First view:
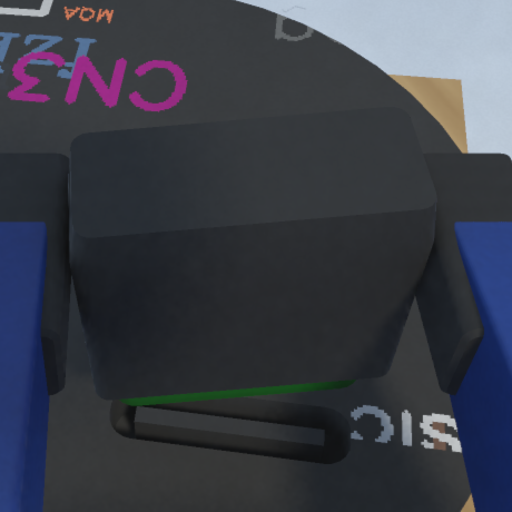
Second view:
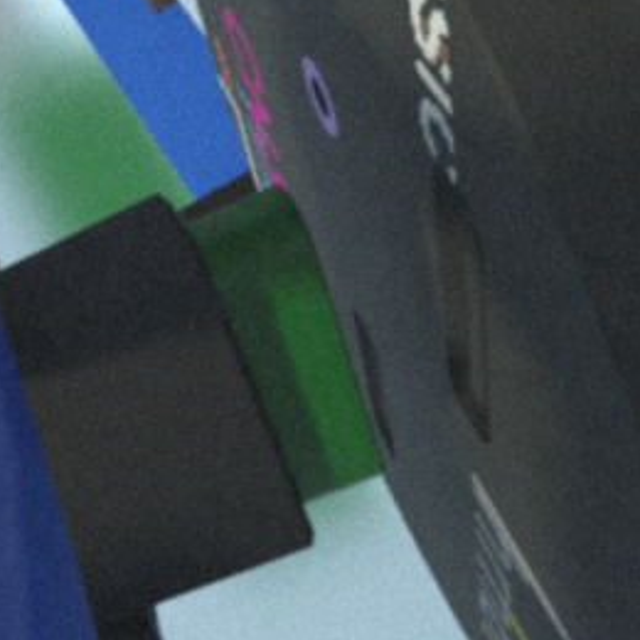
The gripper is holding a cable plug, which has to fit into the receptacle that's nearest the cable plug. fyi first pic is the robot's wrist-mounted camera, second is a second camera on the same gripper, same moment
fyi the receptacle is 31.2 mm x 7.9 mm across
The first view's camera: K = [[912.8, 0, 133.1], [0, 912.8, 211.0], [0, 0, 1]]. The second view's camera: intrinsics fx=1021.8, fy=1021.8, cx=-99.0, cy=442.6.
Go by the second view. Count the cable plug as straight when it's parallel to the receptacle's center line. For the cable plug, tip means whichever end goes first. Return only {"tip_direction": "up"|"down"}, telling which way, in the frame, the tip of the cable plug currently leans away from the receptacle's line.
{"tip_direction": "up"}
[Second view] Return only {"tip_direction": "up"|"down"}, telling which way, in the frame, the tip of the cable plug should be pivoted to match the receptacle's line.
{"tip_direction": "down"}
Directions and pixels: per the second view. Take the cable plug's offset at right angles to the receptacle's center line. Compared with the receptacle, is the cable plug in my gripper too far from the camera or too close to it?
It's too far from the camera.
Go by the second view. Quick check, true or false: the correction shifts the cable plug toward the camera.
True
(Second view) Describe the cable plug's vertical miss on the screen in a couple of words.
Too far up
